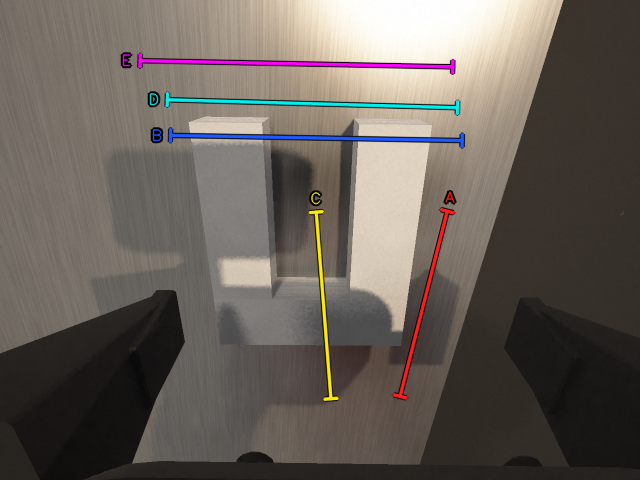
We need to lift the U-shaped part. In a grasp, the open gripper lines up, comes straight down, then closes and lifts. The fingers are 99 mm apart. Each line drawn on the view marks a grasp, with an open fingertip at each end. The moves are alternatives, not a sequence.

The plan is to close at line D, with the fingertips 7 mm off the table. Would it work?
Yes

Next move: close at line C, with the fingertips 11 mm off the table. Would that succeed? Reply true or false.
true

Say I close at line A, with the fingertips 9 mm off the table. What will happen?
A finger catches its edge, and pushes it aside.

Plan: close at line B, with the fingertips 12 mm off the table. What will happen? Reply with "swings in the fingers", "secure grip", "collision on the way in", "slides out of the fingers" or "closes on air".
secure grip
